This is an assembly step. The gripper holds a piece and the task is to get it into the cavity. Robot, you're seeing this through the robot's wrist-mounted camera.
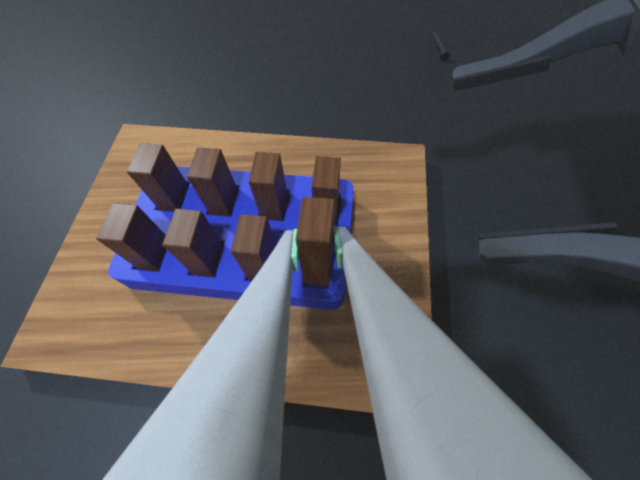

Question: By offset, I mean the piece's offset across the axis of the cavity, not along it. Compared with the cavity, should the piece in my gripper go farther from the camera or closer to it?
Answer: It should go farther from the camera.
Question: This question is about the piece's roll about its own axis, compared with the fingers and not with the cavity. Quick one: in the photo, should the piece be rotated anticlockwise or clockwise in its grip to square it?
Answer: It should be rotated anticlockwise in its grip.
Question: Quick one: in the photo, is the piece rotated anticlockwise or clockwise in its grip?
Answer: It's rotated clockwise in its grip.
